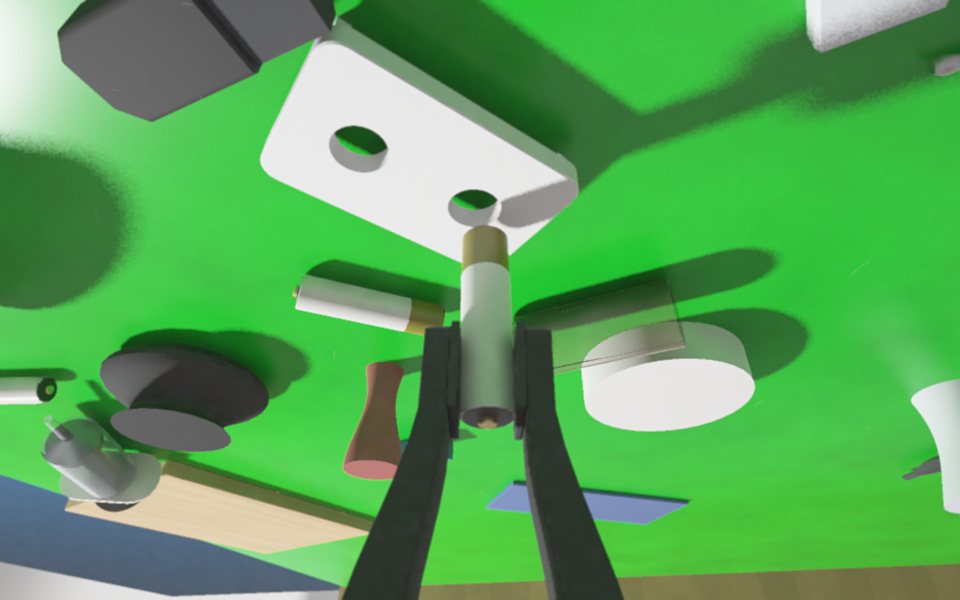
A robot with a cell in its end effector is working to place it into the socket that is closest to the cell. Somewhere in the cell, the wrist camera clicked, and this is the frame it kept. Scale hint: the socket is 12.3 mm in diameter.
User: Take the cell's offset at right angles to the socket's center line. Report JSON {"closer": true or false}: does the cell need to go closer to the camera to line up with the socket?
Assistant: {"closer": true}
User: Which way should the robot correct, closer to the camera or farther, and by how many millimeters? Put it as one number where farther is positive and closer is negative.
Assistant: -4.6 mm
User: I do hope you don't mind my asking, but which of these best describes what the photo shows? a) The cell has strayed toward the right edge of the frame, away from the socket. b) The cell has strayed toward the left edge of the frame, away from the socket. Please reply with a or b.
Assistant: a
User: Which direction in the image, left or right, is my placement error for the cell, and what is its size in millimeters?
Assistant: Right, 2.6 mm
